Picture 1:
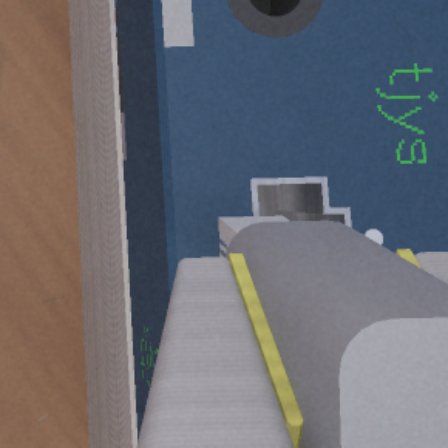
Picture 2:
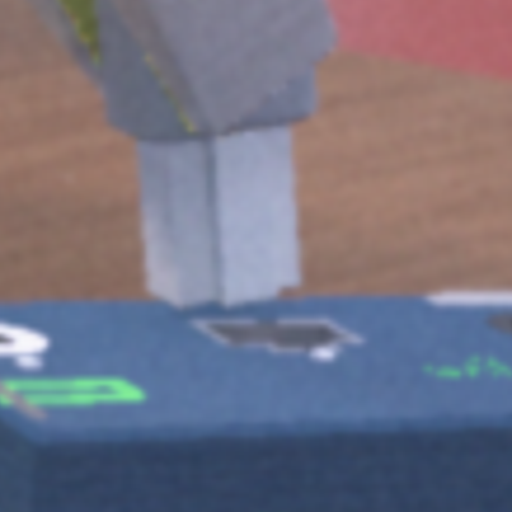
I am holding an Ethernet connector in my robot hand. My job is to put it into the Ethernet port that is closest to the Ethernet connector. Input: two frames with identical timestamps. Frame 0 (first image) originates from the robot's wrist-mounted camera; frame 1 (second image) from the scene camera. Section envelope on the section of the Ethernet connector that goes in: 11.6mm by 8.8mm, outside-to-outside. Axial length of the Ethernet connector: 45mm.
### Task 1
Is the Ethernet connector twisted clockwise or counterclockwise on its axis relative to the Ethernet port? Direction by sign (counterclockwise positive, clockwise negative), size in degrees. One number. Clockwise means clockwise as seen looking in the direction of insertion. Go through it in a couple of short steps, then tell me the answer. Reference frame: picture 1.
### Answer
Across its leading end, its midline runs from [250, 216] to [253, 328]
Matched to the Ethernet port, that would run from [250, 216] to [253, 328]
So it's rolled about 0°
So: 0
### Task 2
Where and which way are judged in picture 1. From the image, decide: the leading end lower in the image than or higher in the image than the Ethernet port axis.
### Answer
Lower
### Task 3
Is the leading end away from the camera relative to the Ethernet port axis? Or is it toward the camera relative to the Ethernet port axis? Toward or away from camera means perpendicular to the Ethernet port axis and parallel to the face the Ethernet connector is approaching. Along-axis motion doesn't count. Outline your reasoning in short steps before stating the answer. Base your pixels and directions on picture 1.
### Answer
Picture 1: leading end at [251, 272], Ethernet port at [293, 240]
Picture 2: leading end at [224, 290], Ethernet port at [278, 333]
Let g be the gap along the axis, d the offset away from picture 1's camera, and s the offset downward in picture 1
s ≈ 4.1 mm
In picture 1 it looks -3.8 mm out along the axis: 0.32 g + 0.95 d - 0.05 s = -3.8
In picture 2 it looks 3.2 mm out along the axis: 0.97 g - 0.22 d - 0.06 s = 3.2
Solving: g = 2.5 mm, d = -4.6 mm
So: Toward
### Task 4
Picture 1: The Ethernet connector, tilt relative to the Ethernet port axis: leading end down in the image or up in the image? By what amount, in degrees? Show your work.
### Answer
Leading end at [251, 272]
30 mm back along its center line: [355, 369]
If it were straight, that would be at [369, 304]
The difference has a component of 66.5 px down in the image
At about 13.41 px/mm, that's 66.5 / 13.41 = 5.0 mm
Its back end leans asin(5.0 / 30) = 10° that way, so its leading end points up in the image
So: Up, 10°
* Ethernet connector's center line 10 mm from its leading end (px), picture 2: [216, 178]
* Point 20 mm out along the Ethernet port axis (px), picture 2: [300, 105]
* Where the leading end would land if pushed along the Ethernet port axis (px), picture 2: [221, 318]
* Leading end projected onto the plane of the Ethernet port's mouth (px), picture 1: [244, 270]
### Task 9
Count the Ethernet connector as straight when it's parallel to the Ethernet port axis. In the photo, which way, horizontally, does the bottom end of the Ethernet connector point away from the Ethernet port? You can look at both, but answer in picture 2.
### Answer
Right
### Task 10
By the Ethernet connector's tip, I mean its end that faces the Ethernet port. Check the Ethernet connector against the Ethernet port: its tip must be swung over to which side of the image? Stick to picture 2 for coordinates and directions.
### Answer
Left
